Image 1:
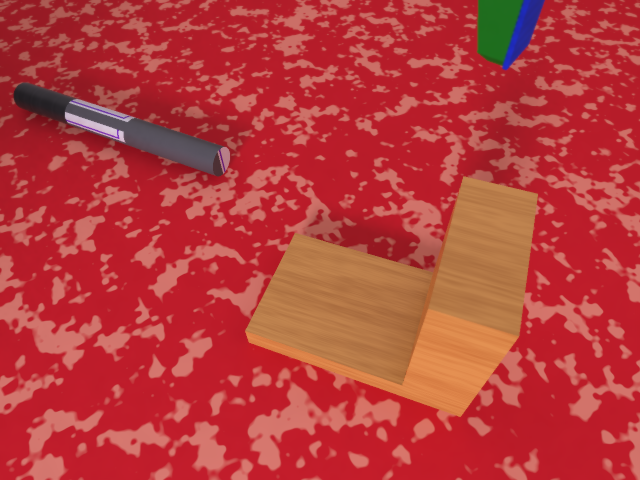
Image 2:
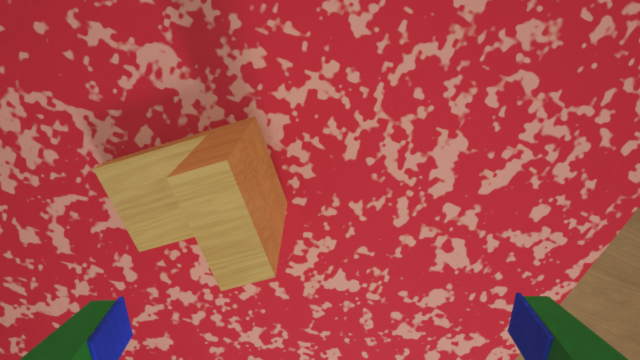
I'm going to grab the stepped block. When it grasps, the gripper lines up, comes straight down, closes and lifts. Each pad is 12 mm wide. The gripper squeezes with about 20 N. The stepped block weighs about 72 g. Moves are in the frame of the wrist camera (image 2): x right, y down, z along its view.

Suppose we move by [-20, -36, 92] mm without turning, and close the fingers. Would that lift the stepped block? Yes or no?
Yes

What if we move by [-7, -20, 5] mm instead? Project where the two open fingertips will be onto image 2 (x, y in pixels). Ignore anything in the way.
[109, 232] and [473, 229]

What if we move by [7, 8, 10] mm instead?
[171, 331] and [519, 327]
